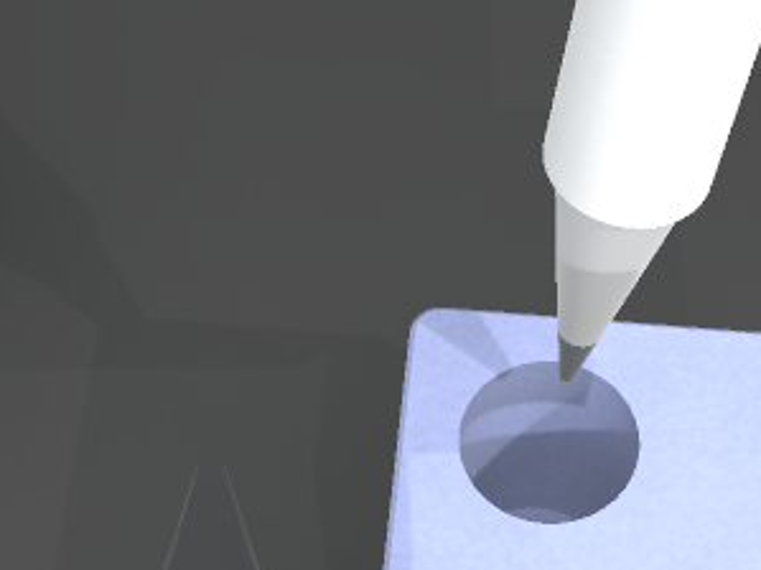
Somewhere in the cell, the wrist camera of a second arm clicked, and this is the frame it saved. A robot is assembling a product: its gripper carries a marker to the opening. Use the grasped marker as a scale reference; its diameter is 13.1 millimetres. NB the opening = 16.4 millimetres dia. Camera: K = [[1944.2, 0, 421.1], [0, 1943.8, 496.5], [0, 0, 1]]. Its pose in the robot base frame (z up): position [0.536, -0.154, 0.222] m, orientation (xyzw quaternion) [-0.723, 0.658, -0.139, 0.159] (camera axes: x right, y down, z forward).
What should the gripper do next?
Tilt the marker's tail end 5° to the left and 8° nearer to the camera, pivoting on its leading end. Move the marker 3.2 mm nearer to the camera. Then guide it straight in.
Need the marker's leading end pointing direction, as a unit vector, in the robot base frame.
[-0.13, 0.10, -0.99]
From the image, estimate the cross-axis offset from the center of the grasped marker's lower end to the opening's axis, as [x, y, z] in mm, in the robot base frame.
[-3.2, 1.0, 0.0]
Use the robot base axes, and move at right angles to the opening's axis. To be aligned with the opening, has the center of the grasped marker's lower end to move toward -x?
Yes
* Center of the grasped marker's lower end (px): (566, 375)
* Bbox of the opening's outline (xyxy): [458, 361, 639, 523]
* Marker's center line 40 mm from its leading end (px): (658, 54)
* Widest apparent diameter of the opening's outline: 181 px
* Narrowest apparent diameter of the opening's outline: 161 px
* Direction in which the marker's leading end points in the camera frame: [-0.10, 0.52, 0.85]
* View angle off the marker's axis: 36°
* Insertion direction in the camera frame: [0.01, 0.41, 0.91]
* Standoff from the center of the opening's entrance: 6.8 mm
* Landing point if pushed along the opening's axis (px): (562, 410)
